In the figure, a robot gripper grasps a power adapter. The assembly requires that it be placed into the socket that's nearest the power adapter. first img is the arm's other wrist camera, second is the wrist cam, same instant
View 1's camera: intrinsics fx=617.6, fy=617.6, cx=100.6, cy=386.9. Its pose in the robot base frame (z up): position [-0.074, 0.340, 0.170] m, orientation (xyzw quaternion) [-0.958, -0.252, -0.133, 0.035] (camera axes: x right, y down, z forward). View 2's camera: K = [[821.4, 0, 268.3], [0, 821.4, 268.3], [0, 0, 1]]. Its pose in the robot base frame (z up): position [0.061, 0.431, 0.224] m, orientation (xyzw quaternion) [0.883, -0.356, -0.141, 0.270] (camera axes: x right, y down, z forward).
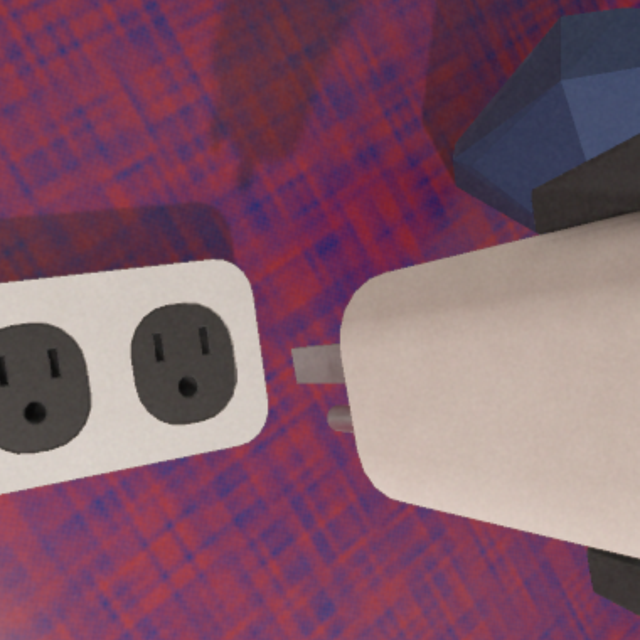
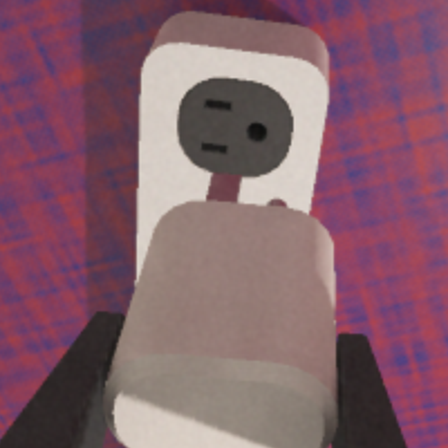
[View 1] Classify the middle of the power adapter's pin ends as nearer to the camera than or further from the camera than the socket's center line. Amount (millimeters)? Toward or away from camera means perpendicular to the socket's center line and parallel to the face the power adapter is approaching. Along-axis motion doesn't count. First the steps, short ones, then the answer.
View 1: tip at [331, 386], socket at [185, 363]
View 2: tip at [249, 204], socket at [234, 129]
Let g be the gap along the axis, d the offset away from view 1's camera, and s the offset downward in view 1
s ≈ 6.2 mm
In view 1 it looks 25.9 mm out along the axis: 0.4 g + 0.91 d - 0.04 s = 25.9
In view 2 it looks 14.8 mm out along the axis: 0.44 g - 0.9 d + 0.01 s = 14.8
Solving: g = 48.6 mm, d = 7.4 mm
=> 7.4 mm further

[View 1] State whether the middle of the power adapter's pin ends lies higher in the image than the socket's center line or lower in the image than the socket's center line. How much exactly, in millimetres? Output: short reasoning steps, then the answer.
Tip at [331, 386], socket at [185, 363]
Gap along the axis ≈ 48.3 mm
Pushed straight in, it lands at [213, 386]
Its miss has a component of 24.3 px toward the bottom of the picture
Scale that way ≈ 3.9 px/mm
Offset = 24.3 / 3.9 = 6.2 mm
=> 6.2 mm lower

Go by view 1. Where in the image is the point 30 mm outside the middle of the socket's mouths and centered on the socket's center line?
[243, 358]

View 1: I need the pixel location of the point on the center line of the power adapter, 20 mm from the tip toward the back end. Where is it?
[415, 386]

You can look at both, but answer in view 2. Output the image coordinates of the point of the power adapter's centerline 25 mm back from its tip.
[240, 271]

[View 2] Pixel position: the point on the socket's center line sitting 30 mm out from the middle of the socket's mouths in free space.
[223, 185]

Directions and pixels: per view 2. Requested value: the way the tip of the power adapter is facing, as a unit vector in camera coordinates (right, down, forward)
[0.05, -0.57, 0.82]

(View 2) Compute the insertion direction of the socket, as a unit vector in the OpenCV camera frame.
[0.06, -0.58, 0.81]

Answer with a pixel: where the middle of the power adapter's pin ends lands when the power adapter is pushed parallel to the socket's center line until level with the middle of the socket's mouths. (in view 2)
[263, 109]
